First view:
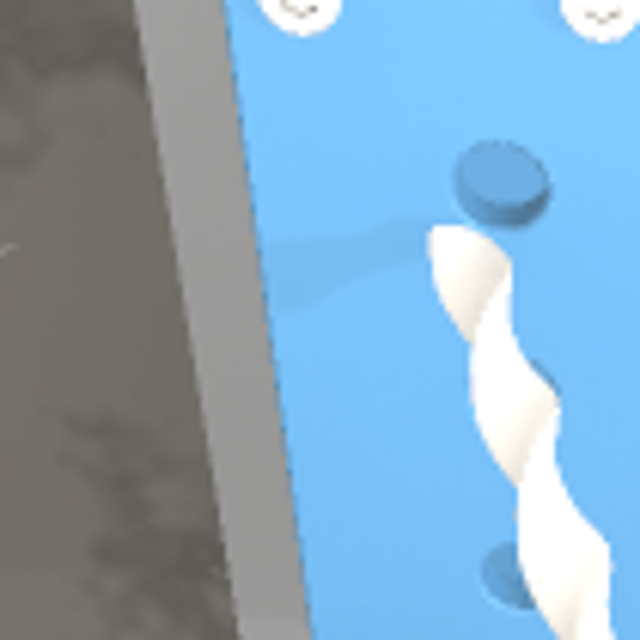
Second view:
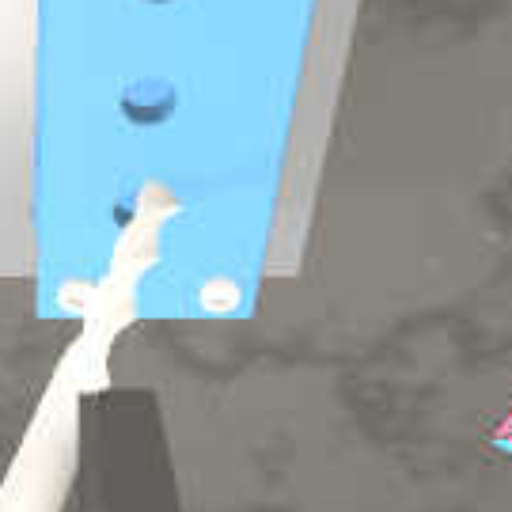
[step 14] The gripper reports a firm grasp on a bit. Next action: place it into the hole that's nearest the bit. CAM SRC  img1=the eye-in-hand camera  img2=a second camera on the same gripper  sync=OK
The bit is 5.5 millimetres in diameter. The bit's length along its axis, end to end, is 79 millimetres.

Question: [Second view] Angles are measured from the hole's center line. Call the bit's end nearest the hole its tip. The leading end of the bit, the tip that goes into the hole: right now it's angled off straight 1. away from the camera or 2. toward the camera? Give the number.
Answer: 1
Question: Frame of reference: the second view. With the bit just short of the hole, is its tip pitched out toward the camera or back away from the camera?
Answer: Back away from the camera
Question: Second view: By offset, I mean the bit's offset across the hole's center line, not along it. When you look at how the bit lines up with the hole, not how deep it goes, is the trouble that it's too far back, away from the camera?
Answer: No
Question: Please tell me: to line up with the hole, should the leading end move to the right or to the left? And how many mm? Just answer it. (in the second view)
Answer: 3 mm left
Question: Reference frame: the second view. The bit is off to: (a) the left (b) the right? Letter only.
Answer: b
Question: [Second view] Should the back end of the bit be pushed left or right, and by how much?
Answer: Right, 14°
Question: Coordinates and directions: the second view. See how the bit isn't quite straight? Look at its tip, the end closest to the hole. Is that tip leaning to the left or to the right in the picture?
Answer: Right
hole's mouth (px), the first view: (499, 189)
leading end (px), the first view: (464, 243)
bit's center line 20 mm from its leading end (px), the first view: (527, 438)
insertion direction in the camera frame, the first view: [0.02, -0.64, 0.77]
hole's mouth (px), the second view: (139, 212)
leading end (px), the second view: (162, 195)
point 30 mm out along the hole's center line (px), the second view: (162, 377)
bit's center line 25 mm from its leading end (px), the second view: (121, 289)
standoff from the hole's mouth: 1 mm
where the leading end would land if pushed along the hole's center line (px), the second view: (161, 190)
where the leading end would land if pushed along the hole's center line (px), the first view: (466, 235)
